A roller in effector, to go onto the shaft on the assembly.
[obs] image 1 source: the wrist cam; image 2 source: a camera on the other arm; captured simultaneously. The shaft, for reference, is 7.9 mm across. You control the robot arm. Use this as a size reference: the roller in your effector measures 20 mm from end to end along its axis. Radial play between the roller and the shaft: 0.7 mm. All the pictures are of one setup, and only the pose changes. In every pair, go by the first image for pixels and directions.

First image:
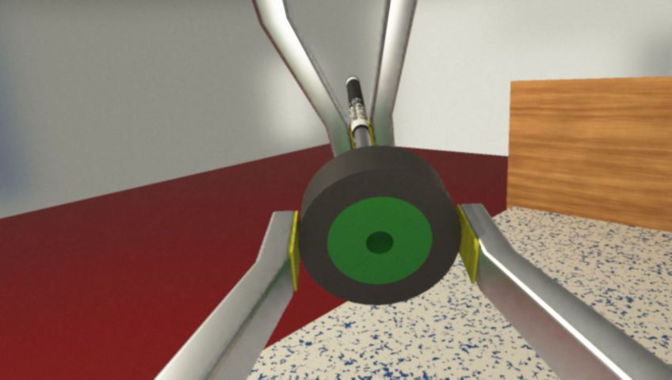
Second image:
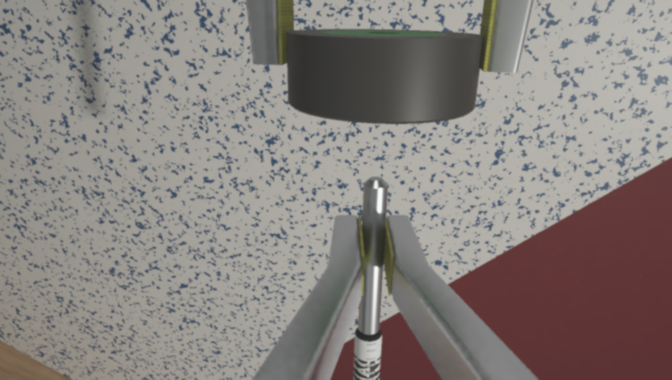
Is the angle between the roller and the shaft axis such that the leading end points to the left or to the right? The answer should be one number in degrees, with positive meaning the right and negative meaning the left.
0
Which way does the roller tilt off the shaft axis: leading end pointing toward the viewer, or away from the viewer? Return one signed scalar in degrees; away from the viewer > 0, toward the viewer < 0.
0

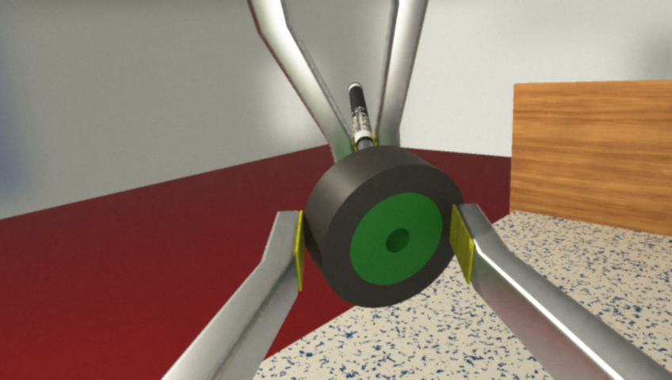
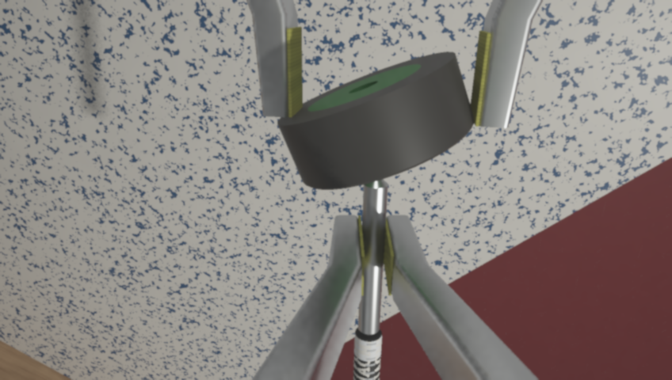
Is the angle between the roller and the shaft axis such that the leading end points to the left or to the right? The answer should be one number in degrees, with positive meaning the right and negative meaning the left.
-22

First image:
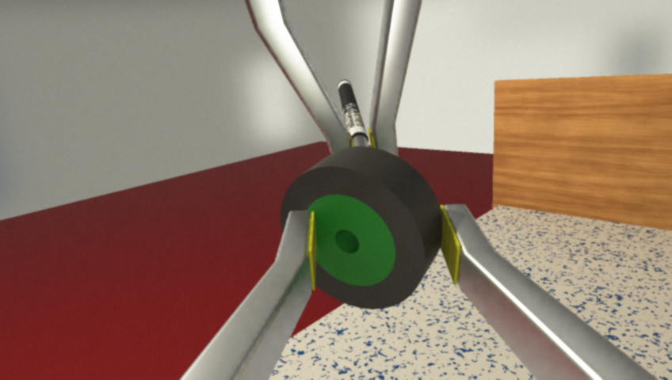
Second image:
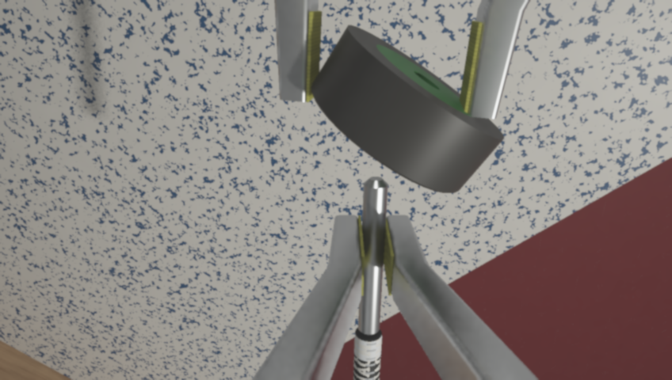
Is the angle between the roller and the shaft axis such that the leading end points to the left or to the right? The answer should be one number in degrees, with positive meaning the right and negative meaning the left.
+31
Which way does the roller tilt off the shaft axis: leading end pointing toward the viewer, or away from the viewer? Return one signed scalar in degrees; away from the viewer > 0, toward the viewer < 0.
+9
